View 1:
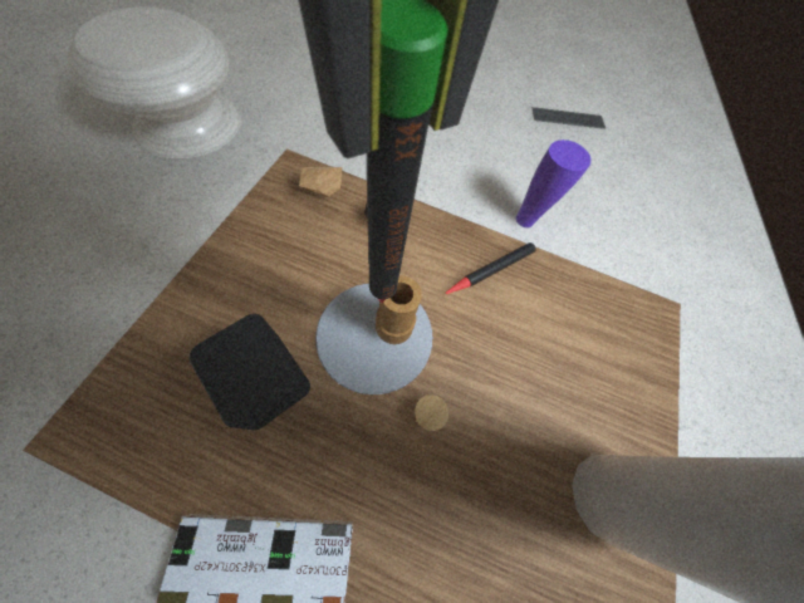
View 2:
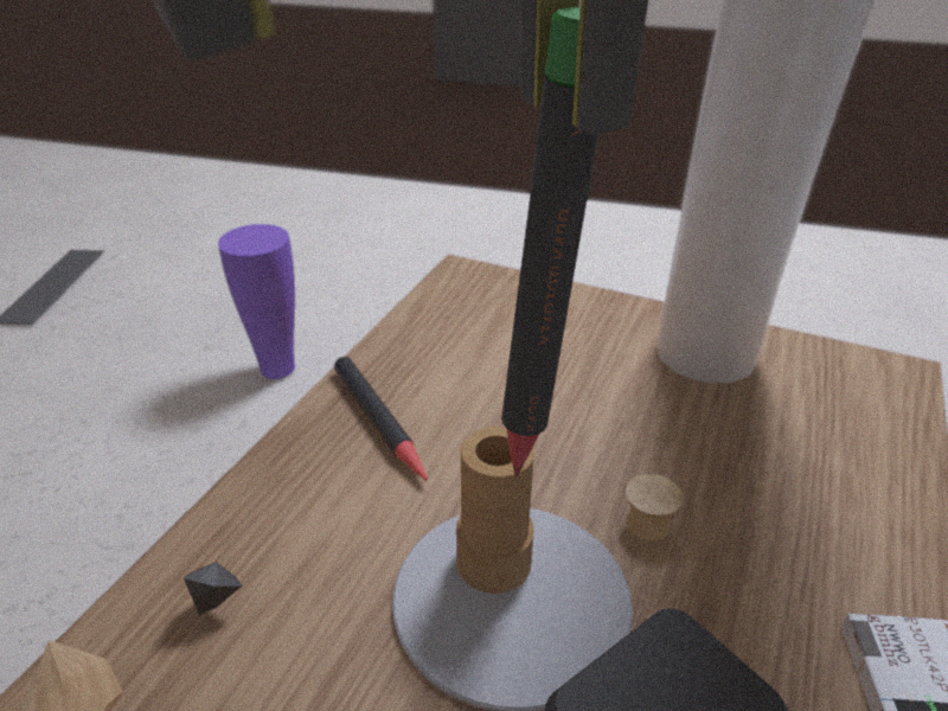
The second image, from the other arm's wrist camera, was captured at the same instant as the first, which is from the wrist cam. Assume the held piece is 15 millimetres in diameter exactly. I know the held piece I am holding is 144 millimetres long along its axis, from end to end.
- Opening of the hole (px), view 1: (401, 293)
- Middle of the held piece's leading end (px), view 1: (381, 302)
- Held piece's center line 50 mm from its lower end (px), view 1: (384, 264)
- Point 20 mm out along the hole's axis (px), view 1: (404, 277)
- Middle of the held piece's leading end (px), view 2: (516, 474)
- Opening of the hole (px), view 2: (497, 450)
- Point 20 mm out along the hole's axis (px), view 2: (498, 406)
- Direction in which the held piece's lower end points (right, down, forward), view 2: [-0.08, 0.81, 0.58]
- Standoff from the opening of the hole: 0.2 mm
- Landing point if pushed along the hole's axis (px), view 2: (516, 475)
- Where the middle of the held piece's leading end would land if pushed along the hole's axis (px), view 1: (381, 302)
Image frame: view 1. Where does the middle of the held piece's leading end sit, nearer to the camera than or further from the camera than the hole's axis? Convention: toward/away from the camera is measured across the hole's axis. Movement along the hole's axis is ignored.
Nearer
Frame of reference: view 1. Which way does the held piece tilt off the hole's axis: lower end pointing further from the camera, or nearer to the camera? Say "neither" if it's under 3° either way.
Further
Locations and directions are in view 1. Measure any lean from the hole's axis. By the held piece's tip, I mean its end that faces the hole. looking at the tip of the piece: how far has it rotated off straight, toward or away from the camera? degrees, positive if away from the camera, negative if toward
+4°
